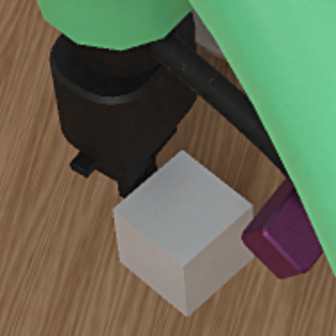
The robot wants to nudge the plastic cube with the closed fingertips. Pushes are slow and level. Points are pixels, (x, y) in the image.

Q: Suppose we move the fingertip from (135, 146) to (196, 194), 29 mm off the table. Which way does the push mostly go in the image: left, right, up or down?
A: right

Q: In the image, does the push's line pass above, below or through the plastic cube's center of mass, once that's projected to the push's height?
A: Above it

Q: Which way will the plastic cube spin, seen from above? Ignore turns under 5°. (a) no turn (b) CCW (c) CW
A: c
